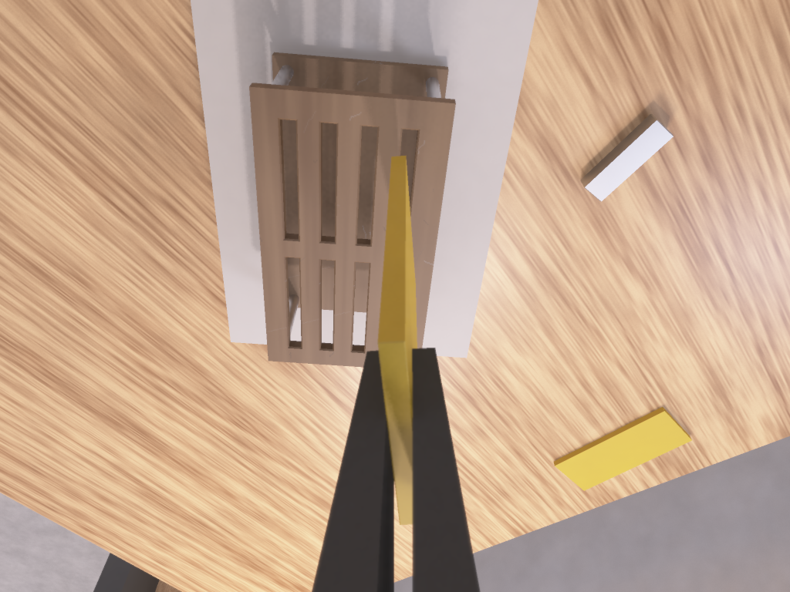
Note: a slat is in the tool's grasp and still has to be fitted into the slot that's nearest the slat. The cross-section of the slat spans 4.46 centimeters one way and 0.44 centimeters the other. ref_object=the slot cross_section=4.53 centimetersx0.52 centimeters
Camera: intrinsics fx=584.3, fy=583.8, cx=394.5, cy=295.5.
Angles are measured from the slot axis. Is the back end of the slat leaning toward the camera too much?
Yes
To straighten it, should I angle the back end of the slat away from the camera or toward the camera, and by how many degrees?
Away from the camera, 5 degrees
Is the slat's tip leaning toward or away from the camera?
It's leaning away from the camera.
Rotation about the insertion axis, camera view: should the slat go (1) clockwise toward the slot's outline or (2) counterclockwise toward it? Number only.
1
